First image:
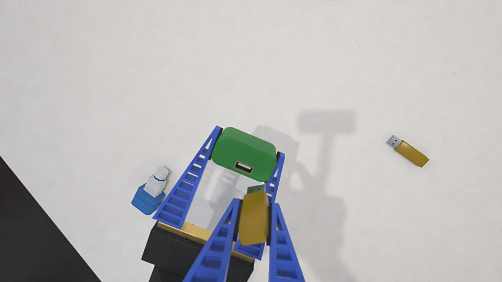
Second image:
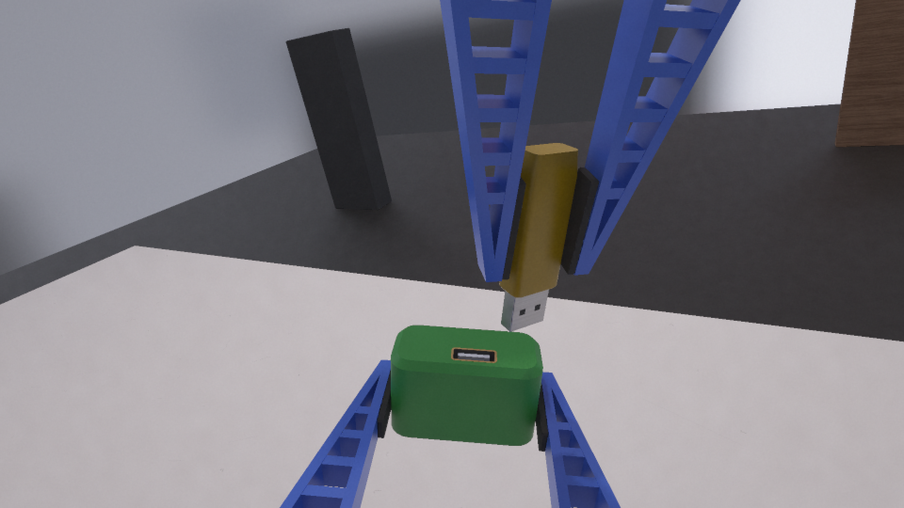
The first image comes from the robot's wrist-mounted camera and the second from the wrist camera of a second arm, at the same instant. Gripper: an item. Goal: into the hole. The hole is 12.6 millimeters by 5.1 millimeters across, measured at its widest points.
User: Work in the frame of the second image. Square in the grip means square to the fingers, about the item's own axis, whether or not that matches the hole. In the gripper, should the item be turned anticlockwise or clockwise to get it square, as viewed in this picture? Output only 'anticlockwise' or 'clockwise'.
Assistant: clockwise

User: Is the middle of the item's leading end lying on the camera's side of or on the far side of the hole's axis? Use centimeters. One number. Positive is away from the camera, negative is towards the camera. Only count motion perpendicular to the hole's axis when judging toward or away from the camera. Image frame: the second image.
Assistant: -0.29

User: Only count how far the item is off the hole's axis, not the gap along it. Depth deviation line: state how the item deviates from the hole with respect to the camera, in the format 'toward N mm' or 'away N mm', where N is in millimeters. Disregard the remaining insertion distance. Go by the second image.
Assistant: toward 2.9 mm

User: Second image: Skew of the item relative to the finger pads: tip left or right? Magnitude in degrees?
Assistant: Left, 1 deg

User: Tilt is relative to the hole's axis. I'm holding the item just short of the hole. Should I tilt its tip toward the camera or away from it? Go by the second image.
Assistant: Toward the camera.

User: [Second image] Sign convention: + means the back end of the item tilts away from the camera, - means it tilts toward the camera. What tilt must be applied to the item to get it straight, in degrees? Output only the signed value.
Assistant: +2

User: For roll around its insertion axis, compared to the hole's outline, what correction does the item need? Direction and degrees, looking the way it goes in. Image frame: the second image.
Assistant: Clockwise 36°
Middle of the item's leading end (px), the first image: (256, 188)
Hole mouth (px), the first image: (243, 167)
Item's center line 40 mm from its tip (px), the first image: (253, 226)
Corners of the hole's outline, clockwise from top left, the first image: (237, 161), (253, 167), (250, 173), (234, 167)
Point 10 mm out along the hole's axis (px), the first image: (242, 173)
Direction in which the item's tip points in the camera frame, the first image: [0.06, -0.35, 0.93]
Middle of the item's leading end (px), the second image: (522, 322)
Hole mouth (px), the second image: (474, 355)
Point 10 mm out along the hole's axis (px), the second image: (476, 327)
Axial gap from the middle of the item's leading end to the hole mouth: 1.51 cm
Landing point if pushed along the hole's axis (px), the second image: (516, 366)
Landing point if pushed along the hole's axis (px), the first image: (257, 178)
